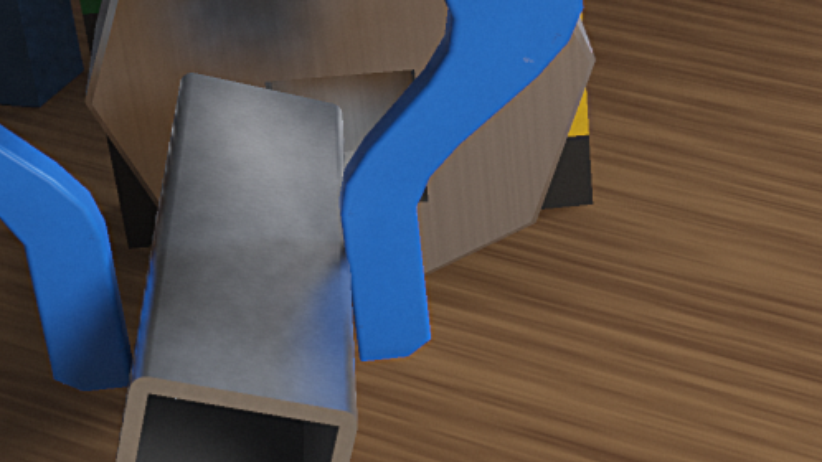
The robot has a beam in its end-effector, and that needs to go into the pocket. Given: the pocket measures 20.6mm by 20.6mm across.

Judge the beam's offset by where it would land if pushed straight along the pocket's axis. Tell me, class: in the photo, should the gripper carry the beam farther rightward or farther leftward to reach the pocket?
It should carry it farther rightward.
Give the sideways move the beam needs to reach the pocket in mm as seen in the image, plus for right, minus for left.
+13.1 mm
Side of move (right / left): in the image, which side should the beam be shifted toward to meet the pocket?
Right
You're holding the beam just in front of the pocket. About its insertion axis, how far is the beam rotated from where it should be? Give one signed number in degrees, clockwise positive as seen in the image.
+18°
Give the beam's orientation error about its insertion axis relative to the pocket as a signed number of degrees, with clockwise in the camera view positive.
18°
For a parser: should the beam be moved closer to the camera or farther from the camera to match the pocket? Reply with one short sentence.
It should be moved farther from the camera.
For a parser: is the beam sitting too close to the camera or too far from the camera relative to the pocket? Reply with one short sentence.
It is too close to the camera.
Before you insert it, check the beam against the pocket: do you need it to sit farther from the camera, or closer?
Farther
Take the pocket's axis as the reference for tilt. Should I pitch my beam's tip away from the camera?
No.
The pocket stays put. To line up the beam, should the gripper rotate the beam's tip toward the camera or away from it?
Rotate the tip 5° toward the camera.
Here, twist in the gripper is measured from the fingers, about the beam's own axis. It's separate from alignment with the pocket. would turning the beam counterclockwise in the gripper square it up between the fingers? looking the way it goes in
yes
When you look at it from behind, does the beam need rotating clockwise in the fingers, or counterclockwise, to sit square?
counterclockwise
